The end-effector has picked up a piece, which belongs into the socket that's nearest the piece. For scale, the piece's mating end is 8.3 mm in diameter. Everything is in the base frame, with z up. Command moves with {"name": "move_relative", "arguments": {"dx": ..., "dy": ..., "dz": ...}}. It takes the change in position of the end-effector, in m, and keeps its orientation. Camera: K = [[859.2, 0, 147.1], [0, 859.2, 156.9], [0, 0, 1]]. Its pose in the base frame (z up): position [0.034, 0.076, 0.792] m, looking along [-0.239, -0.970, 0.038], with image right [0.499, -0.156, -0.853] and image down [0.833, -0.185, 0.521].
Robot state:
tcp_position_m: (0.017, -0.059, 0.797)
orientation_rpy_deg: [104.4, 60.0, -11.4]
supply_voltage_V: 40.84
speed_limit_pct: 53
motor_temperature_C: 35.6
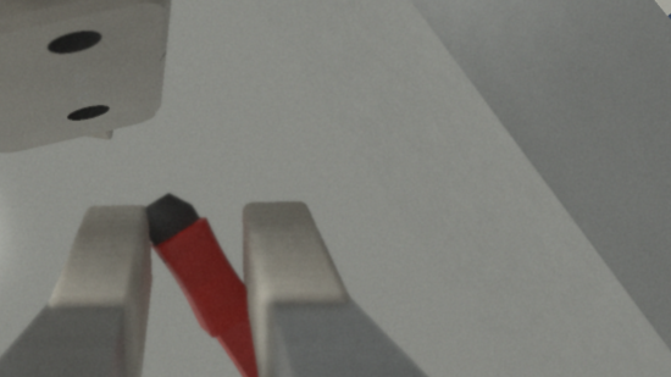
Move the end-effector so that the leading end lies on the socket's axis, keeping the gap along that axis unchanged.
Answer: {"name": "move_relative", "arguments": {"dx": -0.002, "dy": 0.002, "dz": 0.006}}
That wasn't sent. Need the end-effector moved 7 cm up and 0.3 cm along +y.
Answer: {"name": "move_relative", "arguments": {"dx": 0.000, "dy": 0.003, "dz": 0.070}}
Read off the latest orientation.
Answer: [104.4, 60.0, -11.4]
